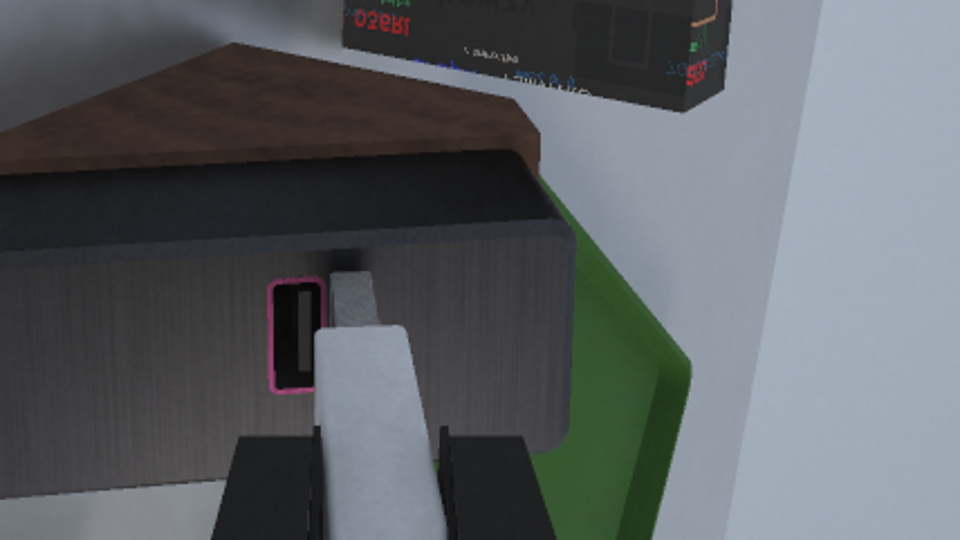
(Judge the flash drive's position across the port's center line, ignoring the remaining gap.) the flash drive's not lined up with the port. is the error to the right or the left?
to the right
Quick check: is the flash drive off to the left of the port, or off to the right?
It's off to the right.
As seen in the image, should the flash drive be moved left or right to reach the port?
Left
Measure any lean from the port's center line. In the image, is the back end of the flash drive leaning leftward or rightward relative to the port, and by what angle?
Leftward, 3°
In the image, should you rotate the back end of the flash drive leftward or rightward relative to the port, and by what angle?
Rightward, 3°
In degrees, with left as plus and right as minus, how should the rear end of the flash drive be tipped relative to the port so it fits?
-3°
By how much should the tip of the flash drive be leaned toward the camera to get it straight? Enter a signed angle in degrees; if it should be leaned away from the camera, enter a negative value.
-2°
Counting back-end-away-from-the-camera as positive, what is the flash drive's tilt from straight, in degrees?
2 degrees
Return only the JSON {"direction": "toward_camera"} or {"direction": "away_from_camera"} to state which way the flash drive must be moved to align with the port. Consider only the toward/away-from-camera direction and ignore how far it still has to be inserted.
{"direction": "away_from_camera"}
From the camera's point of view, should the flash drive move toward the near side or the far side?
Toward the far side.
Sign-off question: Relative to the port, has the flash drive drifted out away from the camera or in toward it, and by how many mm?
In toward the camera, 1 mm
